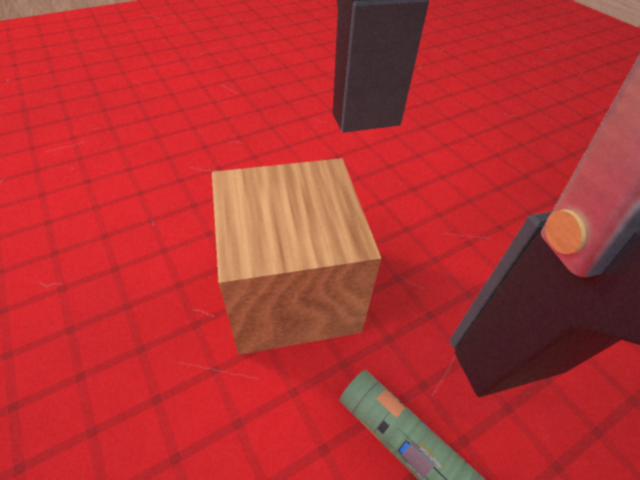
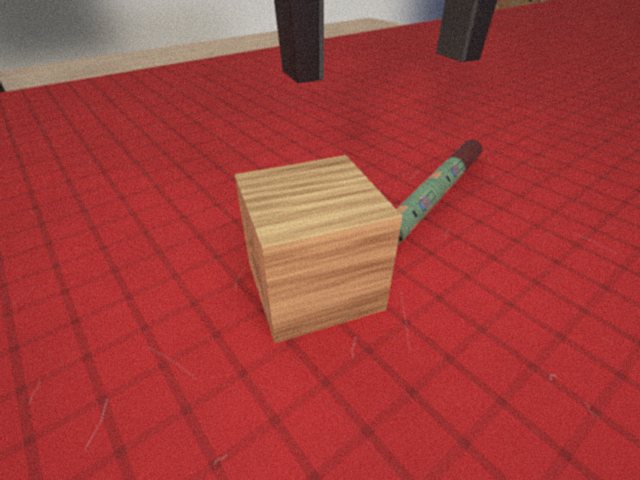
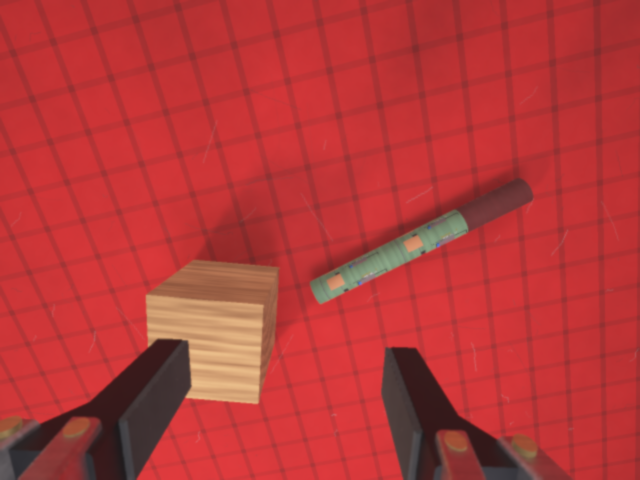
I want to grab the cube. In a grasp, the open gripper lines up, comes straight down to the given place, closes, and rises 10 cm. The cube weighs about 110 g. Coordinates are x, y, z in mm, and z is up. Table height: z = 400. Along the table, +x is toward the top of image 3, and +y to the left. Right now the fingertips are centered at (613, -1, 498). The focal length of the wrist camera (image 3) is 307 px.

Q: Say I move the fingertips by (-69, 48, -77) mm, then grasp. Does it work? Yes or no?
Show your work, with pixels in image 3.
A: Open fingertips: (177, 382) and (281, 386)
Their height above the table: 22 mm
Way in: clear.
Between the pads: nothing. They close 8 mm to the side of it.
Answer: No
